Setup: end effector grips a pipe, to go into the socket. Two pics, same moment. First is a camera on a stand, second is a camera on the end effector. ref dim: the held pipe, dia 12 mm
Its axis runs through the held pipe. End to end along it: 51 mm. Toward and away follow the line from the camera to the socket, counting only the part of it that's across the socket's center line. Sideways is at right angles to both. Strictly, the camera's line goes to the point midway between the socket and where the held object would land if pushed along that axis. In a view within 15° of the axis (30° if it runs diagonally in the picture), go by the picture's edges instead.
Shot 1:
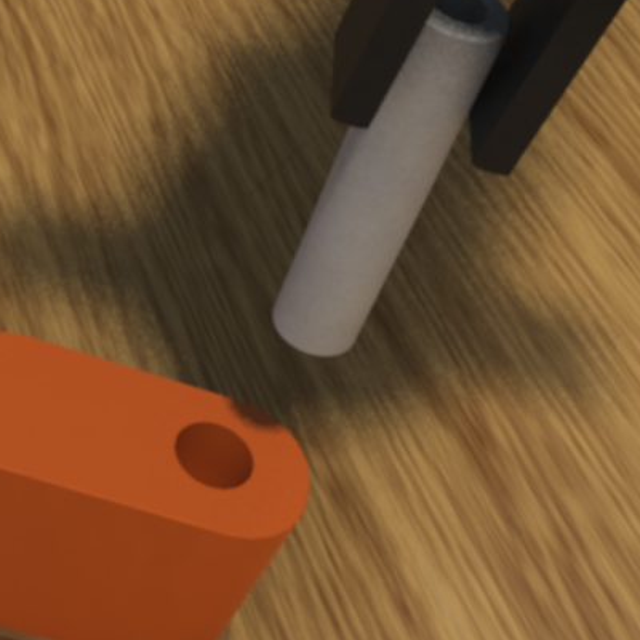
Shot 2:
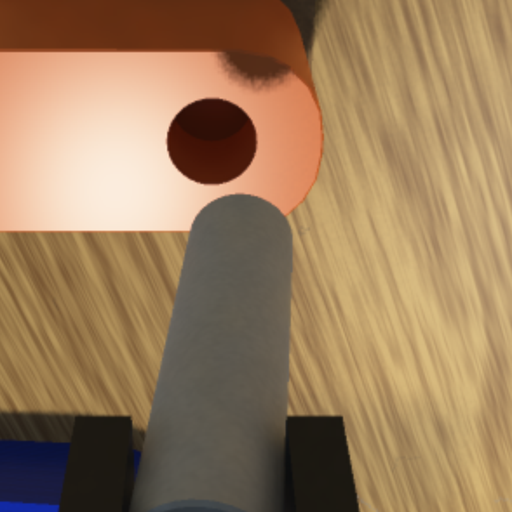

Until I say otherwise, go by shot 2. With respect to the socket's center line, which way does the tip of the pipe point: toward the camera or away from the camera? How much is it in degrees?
0.8° toward
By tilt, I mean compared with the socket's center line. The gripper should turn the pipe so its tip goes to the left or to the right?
So the tip goes to the left.
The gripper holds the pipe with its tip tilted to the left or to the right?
The tip is tilted to the right.
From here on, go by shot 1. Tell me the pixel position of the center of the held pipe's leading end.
(314, 323)
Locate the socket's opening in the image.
(214, 455)
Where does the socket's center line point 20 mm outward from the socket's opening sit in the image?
(261, 372)
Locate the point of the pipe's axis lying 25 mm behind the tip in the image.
(377, 186)
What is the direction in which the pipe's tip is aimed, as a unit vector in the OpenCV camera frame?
[-0.20, 0.63, 0.75]
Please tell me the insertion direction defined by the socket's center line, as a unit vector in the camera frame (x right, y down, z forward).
[-0.28, 0.62, 0.73]
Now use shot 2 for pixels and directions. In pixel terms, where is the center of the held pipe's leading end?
(240, 241)
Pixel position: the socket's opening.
(211, 142)
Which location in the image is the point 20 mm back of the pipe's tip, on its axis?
(229, 334)
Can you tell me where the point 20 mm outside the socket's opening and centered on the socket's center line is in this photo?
(212, 200)
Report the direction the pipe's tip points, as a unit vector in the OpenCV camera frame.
[0.08, -0.57, 0.81]
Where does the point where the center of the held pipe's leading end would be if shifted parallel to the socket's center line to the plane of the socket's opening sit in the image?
(235, 141)
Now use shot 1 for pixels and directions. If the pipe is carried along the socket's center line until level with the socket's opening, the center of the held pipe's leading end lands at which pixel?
(234, 460)
